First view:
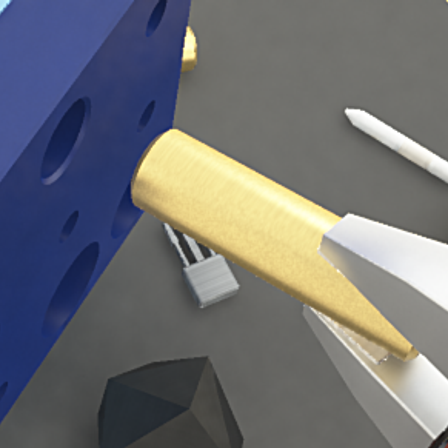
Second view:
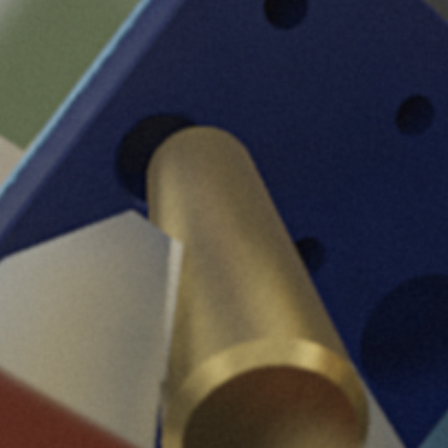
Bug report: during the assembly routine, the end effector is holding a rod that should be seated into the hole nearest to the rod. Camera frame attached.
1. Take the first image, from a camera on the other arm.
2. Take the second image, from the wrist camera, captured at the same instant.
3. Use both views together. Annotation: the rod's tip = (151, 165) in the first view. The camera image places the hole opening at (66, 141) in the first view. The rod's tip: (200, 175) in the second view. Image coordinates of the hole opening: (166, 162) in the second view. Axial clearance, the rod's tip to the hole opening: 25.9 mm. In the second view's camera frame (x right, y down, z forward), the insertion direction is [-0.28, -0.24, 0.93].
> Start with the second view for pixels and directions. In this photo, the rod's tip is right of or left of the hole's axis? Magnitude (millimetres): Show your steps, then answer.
Leading end at (200, 175), hole at (166, 162)
Gap along the axis ≈ 25.9 mm
Pushed straight in, it lands at (178, 144)
Its miss has a component of 12.4 px right
Scale that way ≈ 3.67 px/mm
Offset = 12.4 / 3.67 = 3.4 mm
So: 3.4 mm right

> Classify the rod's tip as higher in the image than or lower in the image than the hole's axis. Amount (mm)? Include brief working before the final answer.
Leading end at (200, 175), hole at (166, 162)
Gap along the axis ≈ 25.9 mm
Pushed straight in, it lands at (178, 144)
Its miss has a component of 17.2 px up in the image
Scale that way ≈ 3.53 px/mm
Offset = 17.2 / 3.53 = 4.9 mm
So: 4.9 mm higher

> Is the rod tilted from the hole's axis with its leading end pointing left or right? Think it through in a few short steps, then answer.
Leading end at (200, 175)
50 mm back along its center line: (225, 272)
If it were straight, that would be at (265, 269)
The difference has a component of 39.5 px left
At about 5.62 px/mm, that's 39.5 / 5.62 = 7.0 mm
Its tail end leans asin(7.0 / 50) = 8° that way, so its leading end points right
So: right

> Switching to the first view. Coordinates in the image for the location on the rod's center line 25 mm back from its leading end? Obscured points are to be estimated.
(222, 205)

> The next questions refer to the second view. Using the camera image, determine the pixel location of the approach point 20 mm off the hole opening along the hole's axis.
(181, 187)

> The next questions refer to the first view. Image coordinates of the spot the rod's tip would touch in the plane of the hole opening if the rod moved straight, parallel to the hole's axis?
(76, 125)
